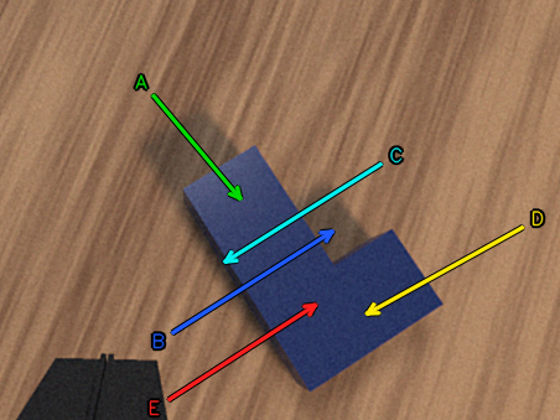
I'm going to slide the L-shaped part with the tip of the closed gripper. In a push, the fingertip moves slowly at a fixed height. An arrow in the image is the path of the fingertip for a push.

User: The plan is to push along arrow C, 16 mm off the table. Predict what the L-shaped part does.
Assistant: It slides, and turns counterclockwise by about 50° (seen from above).

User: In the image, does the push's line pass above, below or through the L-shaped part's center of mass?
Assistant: Above it

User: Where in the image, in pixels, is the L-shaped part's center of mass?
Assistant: (299, 271)

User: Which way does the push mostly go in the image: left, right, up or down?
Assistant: left

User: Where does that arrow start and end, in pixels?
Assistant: From (380, 164) to (225, 261)
